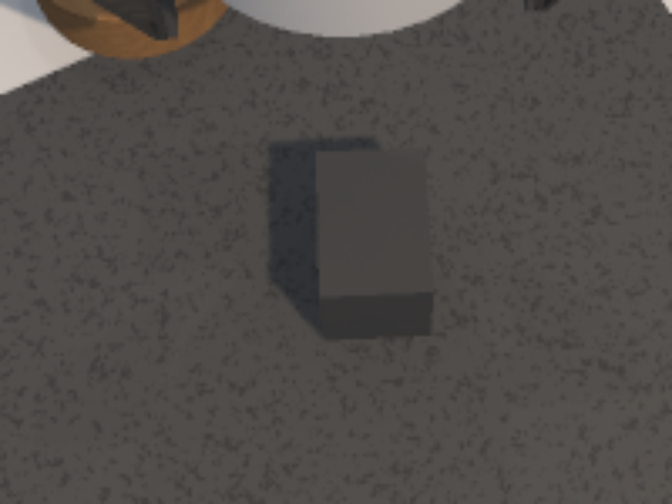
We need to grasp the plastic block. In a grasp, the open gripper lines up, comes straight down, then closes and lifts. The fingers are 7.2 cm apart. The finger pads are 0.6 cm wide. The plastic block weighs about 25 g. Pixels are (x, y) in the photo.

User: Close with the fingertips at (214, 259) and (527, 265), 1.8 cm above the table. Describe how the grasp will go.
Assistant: It's held firmly, and lifts cleanly.
